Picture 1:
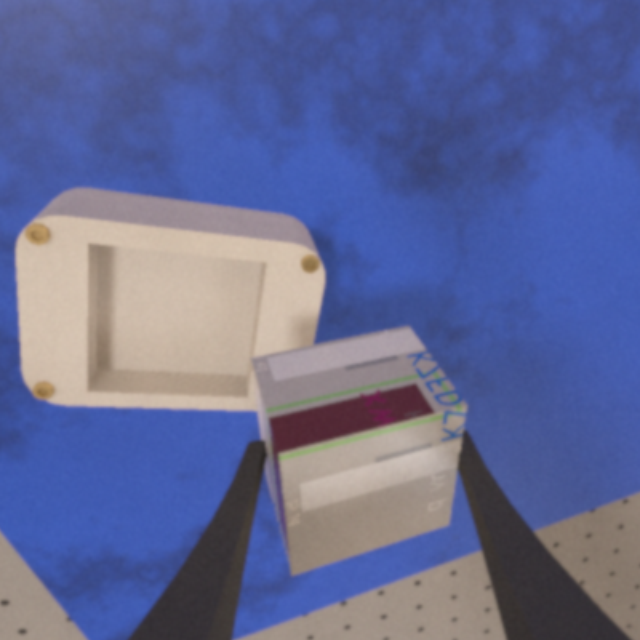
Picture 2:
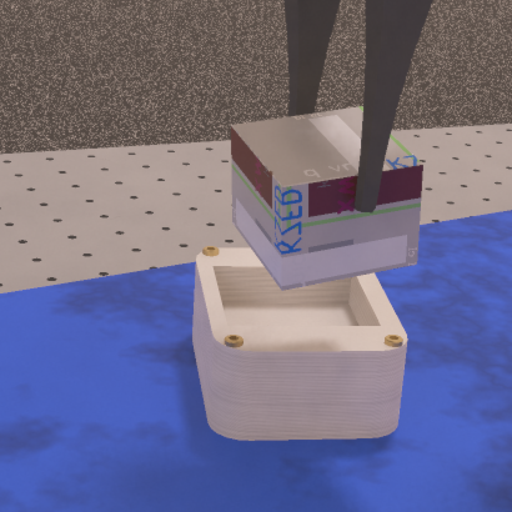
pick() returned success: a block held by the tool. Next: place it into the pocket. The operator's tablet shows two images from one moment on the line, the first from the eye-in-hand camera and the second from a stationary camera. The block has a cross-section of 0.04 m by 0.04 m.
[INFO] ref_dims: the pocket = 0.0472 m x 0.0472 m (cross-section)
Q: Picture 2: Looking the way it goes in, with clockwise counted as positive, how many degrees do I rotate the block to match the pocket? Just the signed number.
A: +13
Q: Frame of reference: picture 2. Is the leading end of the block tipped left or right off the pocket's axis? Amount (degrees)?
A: right, 3°
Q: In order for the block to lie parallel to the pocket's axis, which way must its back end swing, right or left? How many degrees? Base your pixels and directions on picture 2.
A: right, 3°
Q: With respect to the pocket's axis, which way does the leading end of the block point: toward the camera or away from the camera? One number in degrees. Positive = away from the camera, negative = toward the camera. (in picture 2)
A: 9
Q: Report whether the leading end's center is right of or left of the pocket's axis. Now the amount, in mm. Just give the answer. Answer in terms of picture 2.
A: right, 7.4 mm
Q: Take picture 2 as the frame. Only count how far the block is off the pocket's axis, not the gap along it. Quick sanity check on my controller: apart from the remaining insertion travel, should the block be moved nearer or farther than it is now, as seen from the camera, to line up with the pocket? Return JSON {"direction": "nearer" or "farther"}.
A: {"direction": "farther"}
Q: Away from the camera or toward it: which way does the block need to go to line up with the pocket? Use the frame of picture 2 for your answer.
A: away
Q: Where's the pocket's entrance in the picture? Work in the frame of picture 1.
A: (175, 328)
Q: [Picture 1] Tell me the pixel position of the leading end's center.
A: (334, 401)
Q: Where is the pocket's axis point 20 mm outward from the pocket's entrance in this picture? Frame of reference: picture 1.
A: (170, 363)
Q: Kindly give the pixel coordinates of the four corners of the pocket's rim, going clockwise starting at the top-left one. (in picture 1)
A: (87, 243), (266, 262), (248, 397), (87, 392)
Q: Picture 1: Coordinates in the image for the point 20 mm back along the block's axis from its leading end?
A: (359, 457)
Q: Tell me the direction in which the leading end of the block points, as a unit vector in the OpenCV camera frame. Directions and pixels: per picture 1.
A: [-0.34, -0.51, 0.79]
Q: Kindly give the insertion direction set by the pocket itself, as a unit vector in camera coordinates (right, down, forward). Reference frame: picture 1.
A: [-0.23, -0.43, 0.87]
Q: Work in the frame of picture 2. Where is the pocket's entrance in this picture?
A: (293, 294)
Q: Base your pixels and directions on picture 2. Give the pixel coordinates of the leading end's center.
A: (322, 244)
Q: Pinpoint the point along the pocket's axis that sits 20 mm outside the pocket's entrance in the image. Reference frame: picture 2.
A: (298, 236)
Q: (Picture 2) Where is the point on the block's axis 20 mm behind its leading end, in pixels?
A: (324, 180)
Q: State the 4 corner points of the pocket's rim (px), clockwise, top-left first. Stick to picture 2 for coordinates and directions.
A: (212, 266), (352, 267), (380, 325), (227, 325)
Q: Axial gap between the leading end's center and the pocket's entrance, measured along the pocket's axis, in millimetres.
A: 33.8 mm
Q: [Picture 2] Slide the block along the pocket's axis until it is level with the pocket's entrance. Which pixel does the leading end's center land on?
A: (313, 352)
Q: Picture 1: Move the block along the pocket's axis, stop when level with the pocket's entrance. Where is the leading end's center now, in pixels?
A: (315, 339)
